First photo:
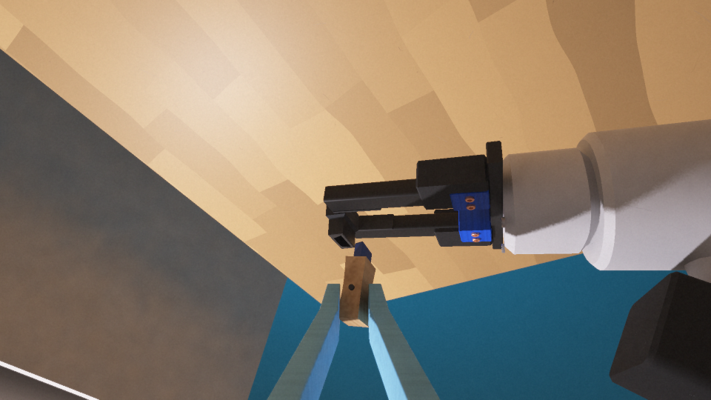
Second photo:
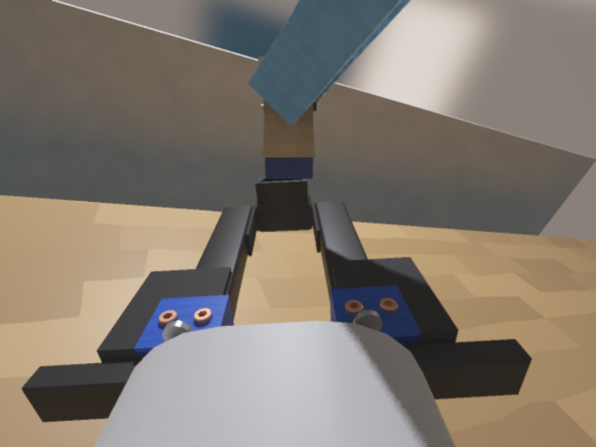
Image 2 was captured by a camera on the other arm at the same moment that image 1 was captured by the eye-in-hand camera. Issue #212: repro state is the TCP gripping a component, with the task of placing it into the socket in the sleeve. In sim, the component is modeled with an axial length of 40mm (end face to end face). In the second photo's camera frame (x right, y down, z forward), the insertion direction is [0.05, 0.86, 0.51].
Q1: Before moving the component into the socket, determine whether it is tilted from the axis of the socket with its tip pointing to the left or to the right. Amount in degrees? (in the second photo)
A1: 3.3° left
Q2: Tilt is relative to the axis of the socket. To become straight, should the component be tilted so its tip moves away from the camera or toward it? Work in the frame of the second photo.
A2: It should be tilted so its tip moves away from the camera.
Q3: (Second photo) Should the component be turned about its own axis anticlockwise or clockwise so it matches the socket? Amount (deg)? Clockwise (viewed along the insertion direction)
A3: 1.0° clockwise
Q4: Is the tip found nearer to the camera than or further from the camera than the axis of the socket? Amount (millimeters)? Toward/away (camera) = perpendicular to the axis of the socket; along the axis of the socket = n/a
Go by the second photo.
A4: 14 mm nearer
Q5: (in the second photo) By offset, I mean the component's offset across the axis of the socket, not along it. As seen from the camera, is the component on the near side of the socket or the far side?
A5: near
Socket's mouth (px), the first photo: (341, 242)
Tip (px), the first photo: (363, 247)
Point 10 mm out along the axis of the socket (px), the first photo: (341, 258)
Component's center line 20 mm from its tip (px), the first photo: (358, 283)
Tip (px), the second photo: (289, 177)
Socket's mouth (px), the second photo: (281, 178)
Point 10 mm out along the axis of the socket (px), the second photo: (279, 155)
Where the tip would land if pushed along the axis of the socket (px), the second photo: (290, 191)
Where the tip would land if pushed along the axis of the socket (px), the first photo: (363, 237)
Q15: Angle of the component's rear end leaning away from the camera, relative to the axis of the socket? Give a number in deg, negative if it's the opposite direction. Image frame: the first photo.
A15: -0.9
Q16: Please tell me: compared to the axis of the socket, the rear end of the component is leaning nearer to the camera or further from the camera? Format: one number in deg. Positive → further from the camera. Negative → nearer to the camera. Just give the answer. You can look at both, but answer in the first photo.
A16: -0.9
